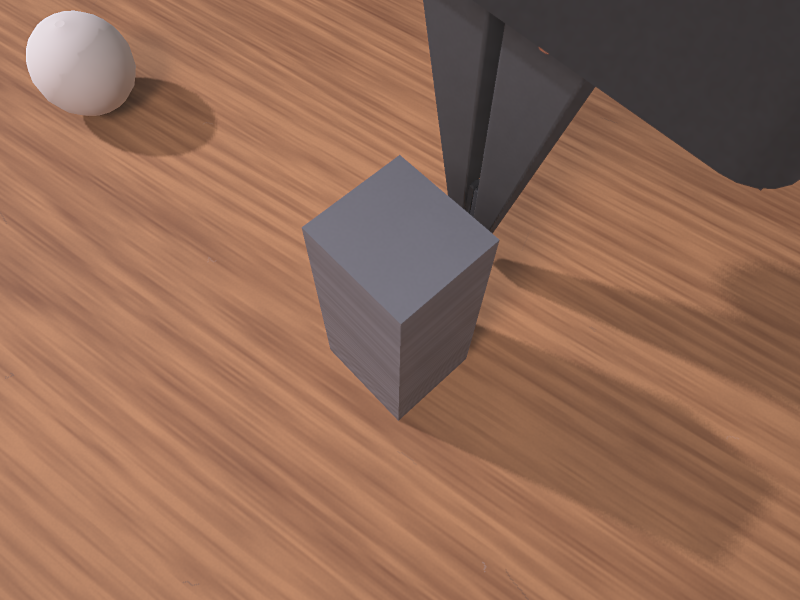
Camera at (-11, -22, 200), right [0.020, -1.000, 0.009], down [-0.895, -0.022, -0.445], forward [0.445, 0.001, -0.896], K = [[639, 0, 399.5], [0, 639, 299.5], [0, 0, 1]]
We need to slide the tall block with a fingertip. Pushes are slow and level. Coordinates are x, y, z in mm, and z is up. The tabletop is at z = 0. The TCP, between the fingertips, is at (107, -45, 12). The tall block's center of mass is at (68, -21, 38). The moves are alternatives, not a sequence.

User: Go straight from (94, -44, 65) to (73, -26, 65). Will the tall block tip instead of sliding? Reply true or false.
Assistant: true

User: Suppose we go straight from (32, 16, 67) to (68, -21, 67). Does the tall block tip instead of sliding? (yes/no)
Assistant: yes
